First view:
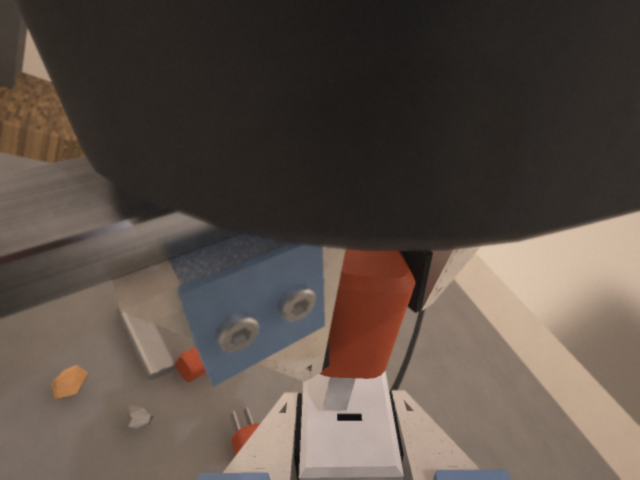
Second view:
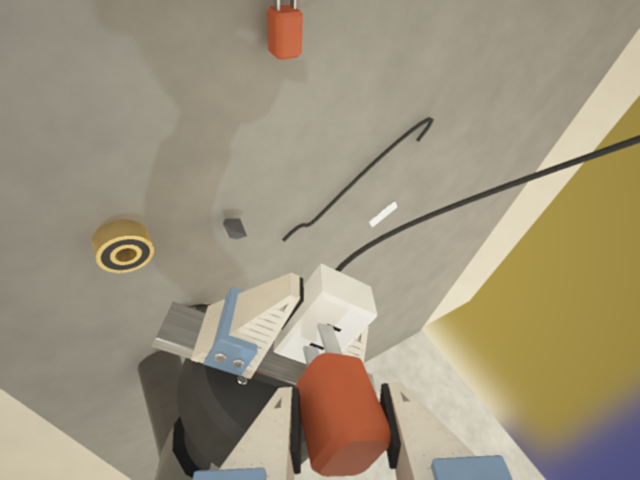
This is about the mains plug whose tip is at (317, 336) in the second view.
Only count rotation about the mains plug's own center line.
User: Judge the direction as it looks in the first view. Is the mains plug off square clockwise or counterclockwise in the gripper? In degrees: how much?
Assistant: clockwise, 30°
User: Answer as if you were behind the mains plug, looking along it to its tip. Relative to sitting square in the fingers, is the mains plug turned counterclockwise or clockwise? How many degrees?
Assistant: clockwise, 30°
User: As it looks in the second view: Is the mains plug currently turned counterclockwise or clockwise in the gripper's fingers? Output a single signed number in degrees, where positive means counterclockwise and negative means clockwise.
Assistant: -30
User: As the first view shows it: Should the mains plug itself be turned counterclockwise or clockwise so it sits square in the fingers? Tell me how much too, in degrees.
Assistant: counterclockwise, 30°
